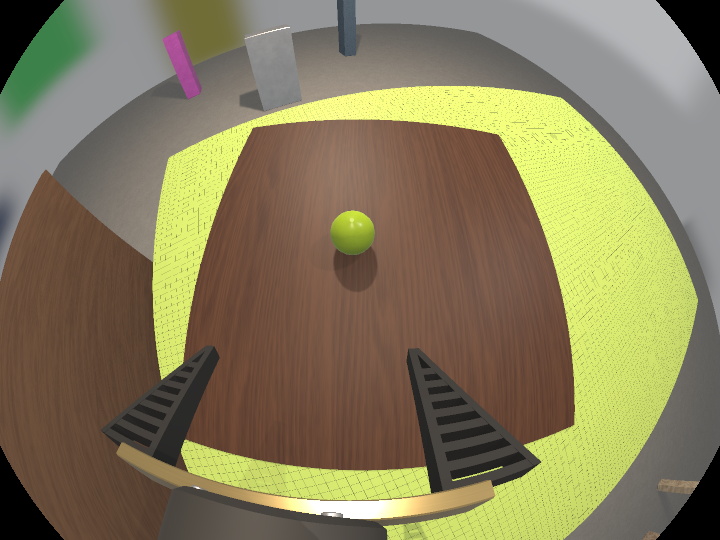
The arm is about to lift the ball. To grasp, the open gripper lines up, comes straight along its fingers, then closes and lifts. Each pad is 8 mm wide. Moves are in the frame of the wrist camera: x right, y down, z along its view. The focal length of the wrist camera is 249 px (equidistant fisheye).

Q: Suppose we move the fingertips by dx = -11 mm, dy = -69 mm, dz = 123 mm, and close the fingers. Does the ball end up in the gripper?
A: No.

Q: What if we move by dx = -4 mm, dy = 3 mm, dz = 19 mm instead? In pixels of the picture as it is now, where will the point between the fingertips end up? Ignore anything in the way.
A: (304, 351)

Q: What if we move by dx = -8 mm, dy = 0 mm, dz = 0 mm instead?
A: (288, 356)

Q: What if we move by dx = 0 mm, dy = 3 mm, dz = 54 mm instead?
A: (322, 333)

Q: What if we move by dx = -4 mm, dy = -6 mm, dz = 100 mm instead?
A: (325, 309)

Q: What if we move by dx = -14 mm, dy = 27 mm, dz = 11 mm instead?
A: (286, 395)

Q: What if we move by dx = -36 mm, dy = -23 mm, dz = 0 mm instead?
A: (229, 303)

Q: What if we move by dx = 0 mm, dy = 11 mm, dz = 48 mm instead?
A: (321, 349)

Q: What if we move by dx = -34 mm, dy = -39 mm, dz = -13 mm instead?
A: (216, 269)
